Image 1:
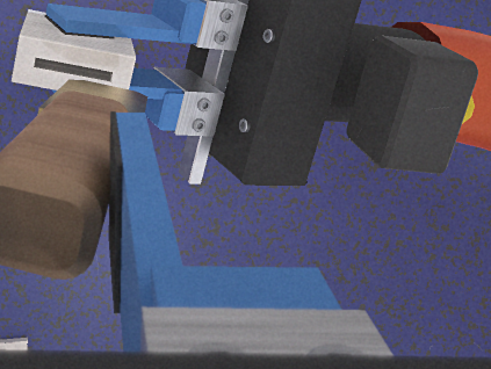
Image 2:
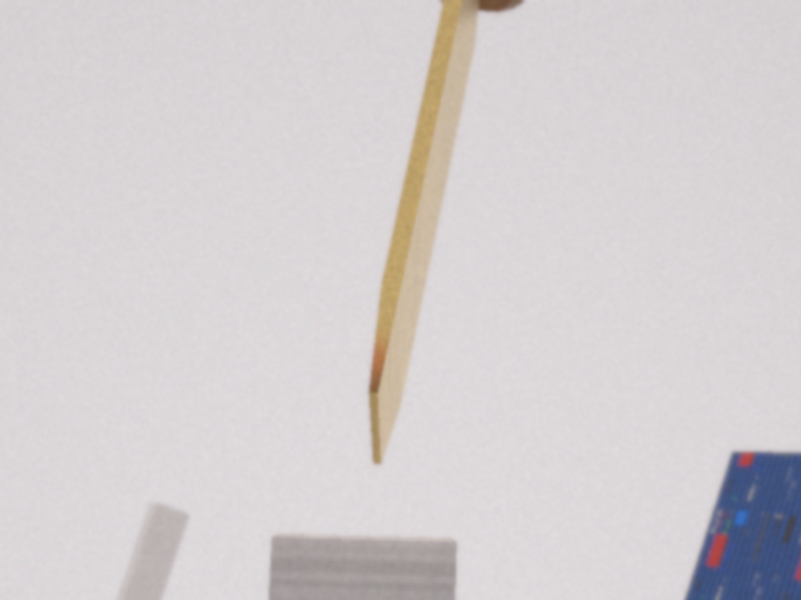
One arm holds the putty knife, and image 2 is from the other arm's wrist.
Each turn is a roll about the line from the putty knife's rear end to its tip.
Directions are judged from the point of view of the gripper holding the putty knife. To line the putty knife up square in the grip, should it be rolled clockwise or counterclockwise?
counterclockwise

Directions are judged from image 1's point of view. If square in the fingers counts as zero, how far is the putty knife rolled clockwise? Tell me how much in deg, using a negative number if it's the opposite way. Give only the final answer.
+11

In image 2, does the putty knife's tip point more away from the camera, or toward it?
toward

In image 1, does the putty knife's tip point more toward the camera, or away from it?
away
